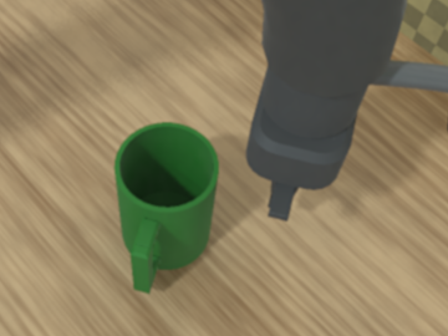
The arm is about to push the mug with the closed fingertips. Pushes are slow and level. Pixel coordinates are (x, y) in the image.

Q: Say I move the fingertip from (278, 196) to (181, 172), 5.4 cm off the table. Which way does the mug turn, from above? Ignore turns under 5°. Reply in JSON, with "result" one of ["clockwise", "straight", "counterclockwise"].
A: {"result": "counterclockwise"}
